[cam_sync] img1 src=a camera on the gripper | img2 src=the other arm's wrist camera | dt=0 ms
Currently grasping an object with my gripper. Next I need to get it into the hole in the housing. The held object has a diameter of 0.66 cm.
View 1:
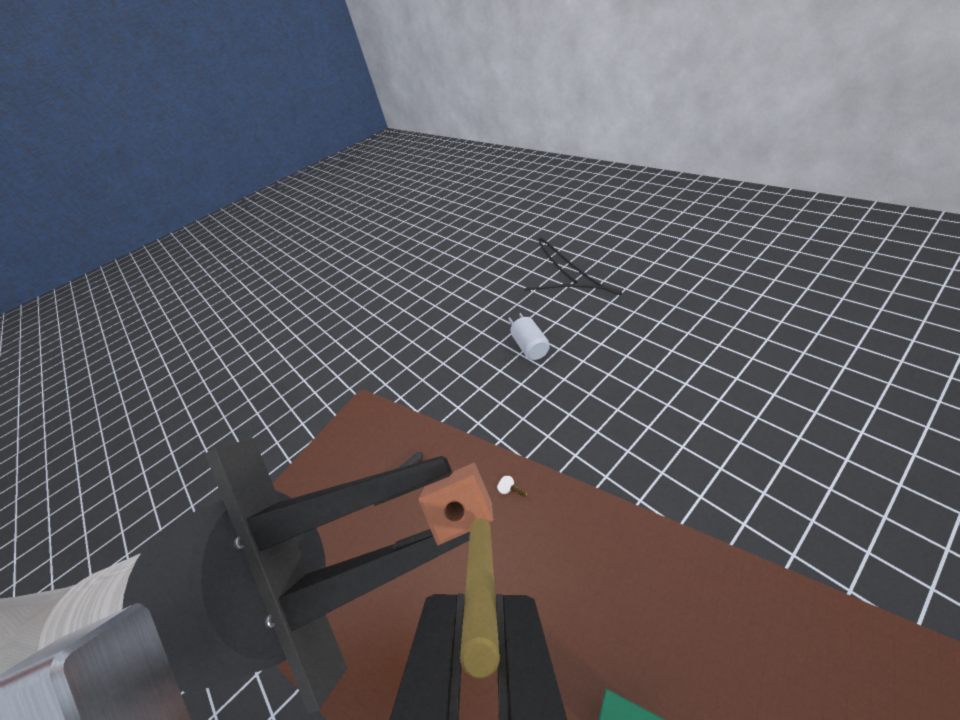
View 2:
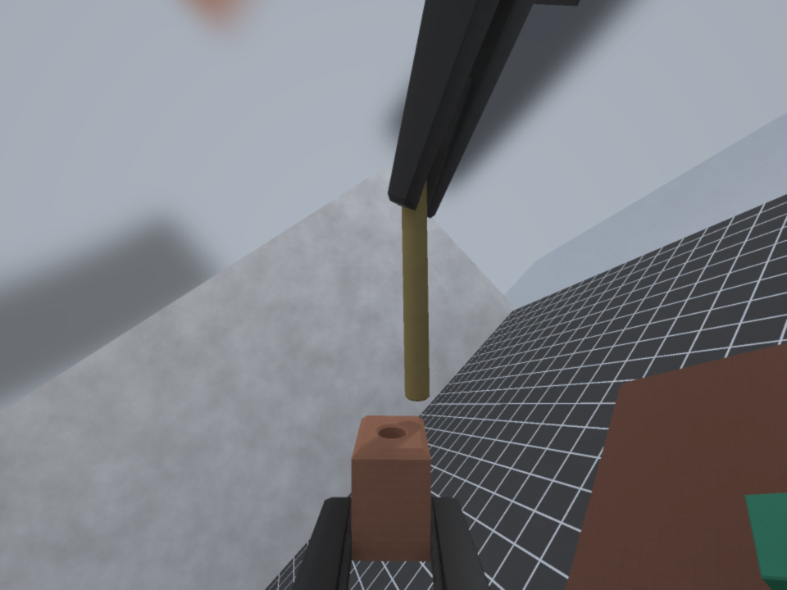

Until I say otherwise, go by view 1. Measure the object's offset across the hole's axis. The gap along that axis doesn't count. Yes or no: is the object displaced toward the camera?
No

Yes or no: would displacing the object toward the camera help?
Yes

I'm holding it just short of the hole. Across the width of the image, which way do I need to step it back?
To the left.

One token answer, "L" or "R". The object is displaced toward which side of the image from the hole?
R
